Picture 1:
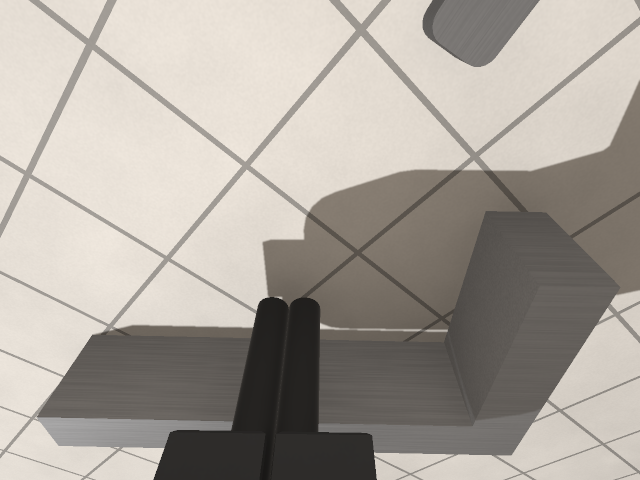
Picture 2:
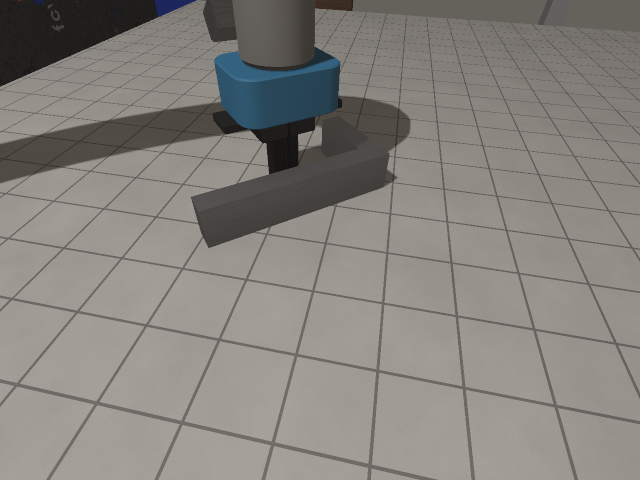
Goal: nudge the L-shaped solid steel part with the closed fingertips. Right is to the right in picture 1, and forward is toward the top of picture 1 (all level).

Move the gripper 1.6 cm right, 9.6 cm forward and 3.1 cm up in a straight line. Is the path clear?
Yes.
